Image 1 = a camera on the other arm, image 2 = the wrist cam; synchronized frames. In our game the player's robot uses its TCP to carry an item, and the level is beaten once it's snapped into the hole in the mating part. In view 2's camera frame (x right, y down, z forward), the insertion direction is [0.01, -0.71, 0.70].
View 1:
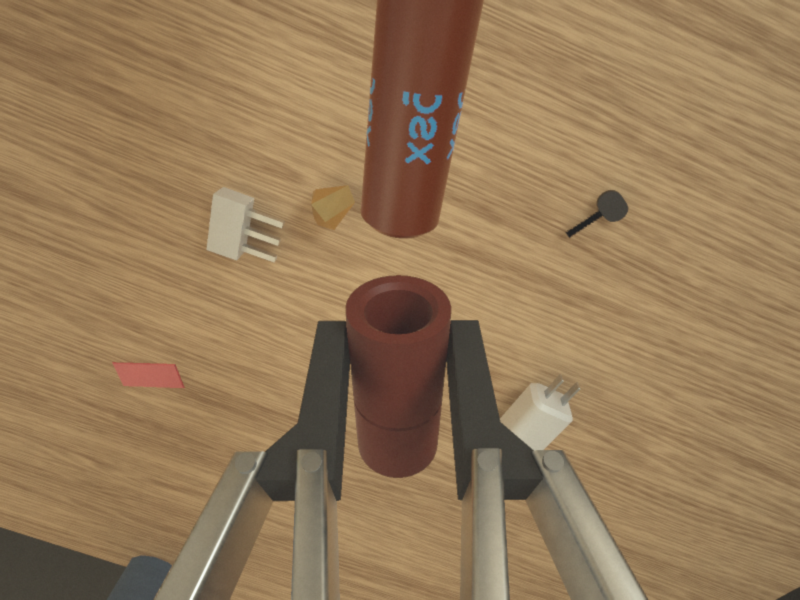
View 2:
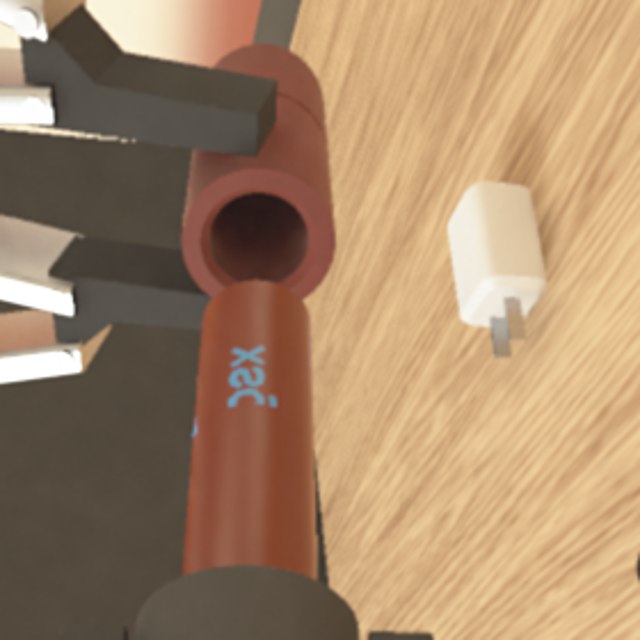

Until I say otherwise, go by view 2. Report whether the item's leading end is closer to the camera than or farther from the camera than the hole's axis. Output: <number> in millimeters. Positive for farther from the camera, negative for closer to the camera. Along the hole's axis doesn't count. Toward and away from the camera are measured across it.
0.1
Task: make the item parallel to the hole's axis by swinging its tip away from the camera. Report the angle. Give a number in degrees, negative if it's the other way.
7
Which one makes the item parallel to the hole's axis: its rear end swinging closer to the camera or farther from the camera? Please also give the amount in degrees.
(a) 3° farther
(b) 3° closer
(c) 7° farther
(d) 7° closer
d
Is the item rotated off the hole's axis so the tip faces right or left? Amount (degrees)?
0°
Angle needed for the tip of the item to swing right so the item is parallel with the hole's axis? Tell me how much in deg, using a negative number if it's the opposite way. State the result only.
0
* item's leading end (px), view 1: [399, 221]
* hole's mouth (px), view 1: [398, 306]
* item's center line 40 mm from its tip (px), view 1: [424, 37]
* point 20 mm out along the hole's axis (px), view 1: [398, 246]
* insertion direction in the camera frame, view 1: [0.00, 0.76, 0.65]
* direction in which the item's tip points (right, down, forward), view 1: [-0.12, 0.76, 0.64]
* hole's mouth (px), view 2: [258, 244]
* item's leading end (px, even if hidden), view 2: [257, 319]
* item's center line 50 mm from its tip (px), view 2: [250, 533]
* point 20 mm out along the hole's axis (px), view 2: [257, 297]
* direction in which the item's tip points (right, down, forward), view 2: [0.01, -0.79, 0.61]
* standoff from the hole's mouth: 27.2 mm
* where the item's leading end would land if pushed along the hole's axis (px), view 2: [258, 244]
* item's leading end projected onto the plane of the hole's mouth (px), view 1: [398, 306]
